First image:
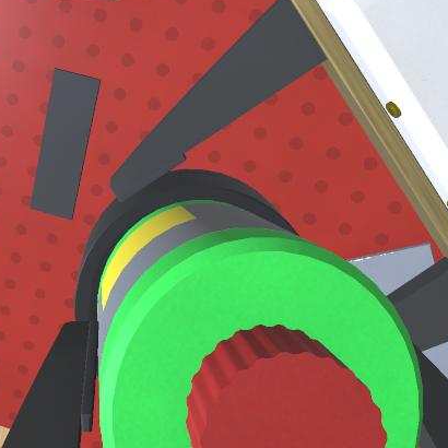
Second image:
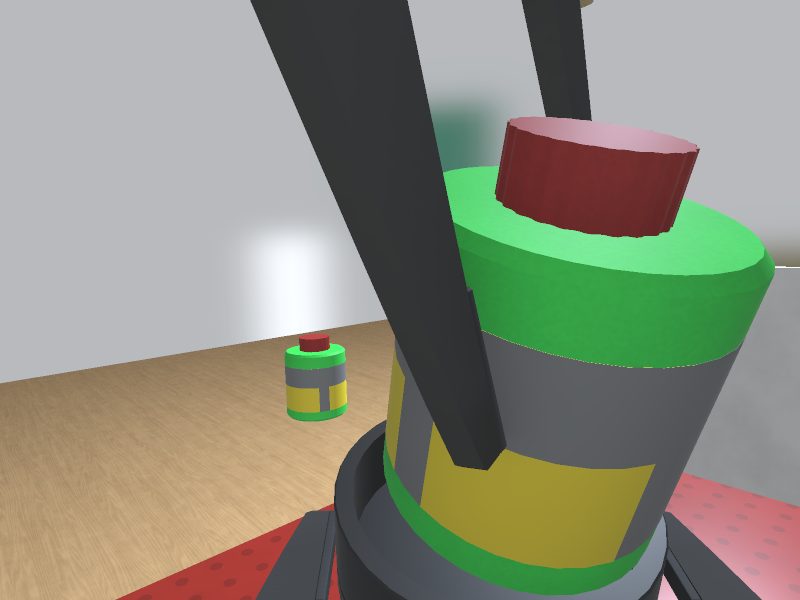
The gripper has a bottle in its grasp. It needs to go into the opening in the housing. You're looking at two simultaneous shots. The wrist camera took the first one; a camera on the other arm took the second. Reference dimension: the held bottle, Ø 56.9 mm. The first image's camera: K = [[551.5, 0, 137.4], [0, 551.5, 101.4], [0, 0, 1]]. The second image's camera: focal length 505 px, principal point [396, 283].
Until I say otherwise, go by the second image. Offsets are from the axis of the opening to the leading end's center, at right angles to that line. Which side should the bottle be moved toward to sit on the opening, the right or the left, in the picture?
left
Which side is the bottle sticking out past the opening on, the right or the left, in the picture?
right
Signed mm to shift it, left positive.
3.9 mm
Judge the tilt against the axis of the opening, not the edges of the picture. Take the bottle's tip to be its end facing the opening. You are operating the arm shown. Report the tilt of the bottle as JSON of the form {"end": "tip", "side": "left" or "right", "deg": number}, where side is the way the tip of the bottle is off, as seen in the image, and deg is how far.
{"end": "tip", "side": "left", "deg": 7}
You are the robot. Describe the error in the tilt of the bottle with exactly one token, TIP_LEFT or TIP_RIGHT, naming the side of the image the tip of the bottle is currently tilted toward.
TIP_LEFT
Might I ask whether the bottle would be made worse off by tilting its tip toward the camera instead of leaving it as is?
No
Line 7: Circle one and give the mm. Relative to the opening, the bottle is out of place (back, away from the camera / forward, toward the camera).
Forward, toward the camera, 1.1 mm
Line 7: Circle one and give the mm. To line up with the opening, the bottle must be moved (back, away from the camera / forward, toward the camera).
Back, away from the camera, 1.1 mm
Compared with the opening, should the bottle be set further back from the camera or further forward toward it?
Further back
